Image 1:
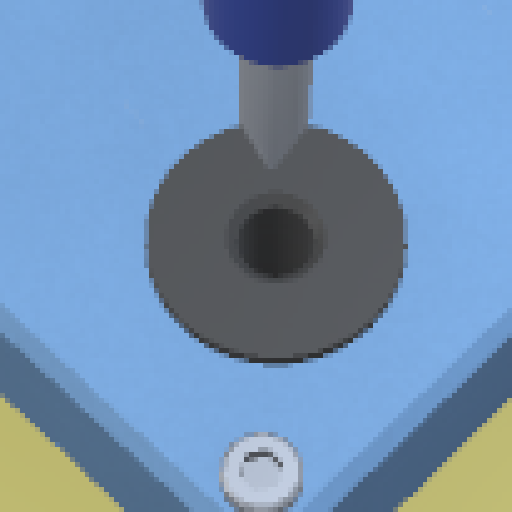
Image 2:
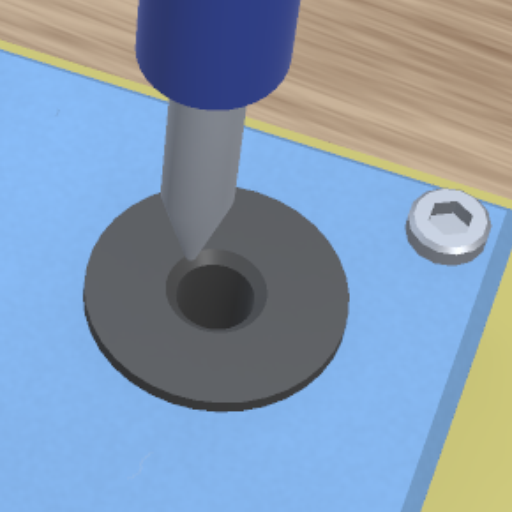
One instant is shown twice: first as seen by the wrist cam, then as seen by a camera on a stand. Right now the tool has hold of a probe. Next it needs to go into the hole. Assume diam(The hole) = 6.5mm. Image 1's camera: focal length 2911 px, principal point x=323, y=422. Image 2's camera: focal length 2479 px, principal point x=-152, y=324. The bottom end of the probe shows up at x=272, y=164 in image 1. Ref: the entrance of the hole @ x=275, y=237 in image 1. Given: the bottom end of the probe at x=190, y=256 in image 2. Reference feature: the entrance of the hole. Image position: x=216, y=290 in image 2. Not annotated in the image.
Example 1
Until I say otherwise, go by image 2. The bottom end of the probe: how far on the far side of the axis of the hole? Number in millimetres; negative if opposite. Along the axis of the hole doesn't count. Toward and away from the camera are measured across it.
-2.0

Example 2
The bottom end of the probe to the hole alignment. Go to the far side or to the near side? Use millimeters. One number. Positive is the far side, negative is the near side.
2.0

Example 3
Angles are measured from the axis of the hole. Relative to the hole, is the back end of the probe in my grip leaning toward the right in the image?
No

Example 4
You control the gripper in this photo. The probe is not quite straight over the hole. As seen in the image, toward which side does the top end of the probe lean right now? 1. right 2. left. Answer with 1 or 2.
2
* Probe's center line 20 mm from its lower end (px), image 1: x=276, y=38
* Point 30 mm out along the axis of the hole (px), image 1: x=277, y=63
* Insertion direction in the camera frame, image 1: [-0.02, 0.37, 0.93]
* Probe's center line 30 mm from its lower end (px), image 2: x=217, y=8
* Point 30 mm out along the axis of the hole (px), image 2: x=257, y=57
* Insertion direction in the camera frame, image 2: [0.02, 0.55, 0.84]
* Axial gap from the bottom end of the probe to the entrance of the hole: 7.1 mm
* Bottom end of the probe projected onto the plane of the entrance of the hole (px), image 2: x=182, y=305
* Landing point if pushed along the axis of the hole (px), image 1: x=272, y=202

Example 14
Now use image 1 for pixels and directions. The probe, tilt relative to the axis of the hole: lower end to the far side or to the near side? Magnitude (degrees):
Near side, 1 deg
